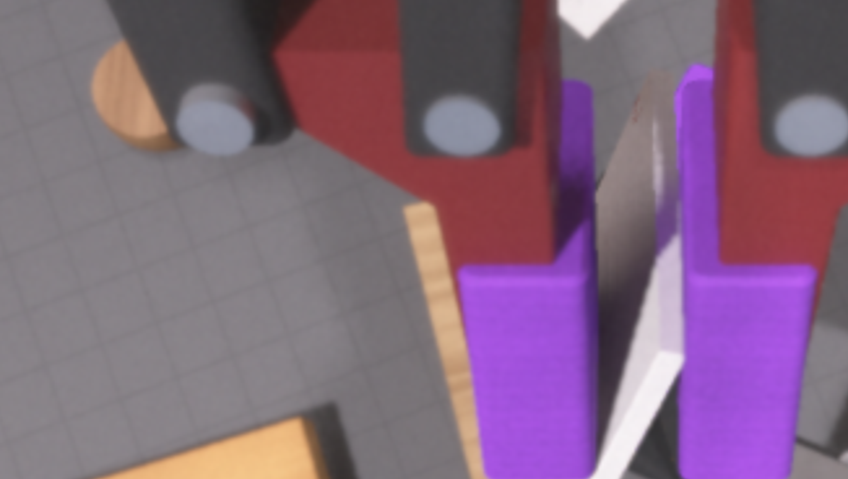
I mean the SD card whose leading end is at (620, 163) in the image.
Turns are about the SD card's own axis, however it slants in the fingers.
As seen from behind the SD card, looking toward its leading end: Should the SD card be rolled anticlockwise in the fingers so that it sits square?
Yes

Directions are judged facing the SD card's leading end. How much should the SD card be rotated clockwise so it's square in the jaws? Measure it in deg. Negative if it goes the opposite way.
18
